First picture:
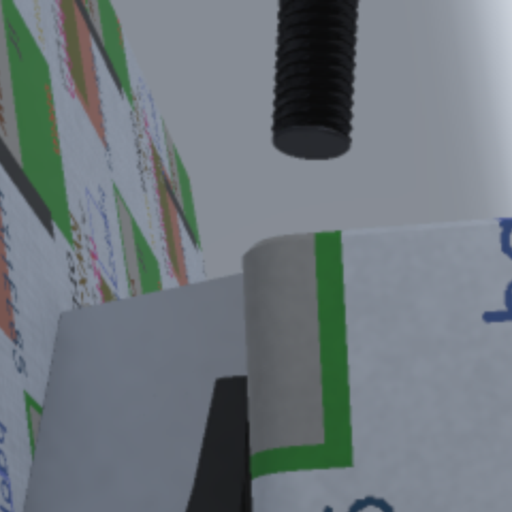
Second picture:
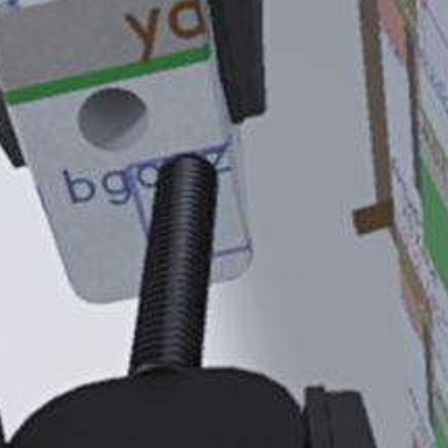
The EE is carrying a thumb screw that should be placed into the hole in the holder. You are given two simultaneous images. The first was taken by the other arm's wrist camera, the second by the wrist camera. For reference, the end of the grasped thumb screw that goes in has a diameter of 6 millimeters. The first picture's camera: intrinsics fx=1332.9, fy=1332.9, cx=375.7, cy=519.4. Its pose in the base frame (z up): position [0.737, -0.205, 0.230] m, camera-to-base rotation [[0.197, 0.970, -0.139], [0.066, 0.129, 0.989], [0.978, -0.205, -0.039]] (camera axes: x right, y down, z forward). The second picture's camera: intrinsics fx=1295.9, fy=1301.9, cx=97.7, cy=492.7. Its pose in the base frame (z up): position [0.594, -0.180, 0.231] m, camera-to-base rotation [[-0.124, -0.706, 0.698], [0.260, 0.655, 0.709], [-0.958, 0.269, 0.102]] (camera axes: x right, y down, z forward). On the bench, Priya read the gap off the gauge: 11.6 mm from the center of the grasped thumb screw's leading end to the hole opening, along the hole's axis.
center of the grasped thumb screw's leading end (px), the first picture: [311, 145]
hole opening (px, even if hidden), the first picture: [415, 290]
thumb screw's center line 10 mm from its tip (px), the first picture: [318, 14]
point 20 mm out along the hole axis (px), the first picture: [399, 24]
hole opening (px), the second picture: [113, 120]
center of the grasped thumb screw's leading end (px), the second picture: [188, 178]
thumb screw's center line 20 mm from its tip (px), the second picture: [170, 321]
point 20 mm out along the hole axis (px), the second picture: [112, 244]
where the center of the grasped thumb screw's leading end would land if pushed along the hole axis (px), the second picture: [184, 109]
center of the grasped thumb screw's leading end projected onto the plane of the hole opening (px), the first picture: [318, 300]

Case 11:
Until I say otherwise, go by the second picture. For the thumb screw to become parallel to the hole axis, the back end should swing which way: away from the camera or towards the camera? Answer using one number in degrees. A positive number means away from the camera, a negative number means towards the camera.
0

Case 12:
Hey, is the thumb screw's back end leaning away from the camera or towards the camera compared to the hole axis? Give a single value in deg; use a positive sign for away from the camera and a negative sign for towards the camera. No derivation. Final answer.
0

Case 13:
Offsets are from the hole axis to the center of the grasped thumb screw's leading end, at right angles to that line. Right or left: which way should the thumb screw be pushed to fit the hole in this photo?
It should be pushed to the left.

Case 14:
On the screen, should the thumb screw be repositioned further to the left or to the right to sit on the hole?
It should be repositioned further to the left.

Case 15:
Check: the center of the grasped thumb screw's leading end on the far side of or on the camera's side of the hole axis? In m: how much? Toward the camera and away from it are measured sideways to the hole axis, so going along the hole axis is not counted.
0.0009 m to the camera's side

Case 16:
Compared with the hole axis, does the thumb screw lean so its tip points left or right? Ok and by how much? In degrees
6° right

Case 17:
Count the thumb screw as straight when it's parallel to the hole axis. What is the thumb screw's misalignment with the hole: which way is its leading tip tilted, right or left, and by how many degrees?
Right, 6 degrees
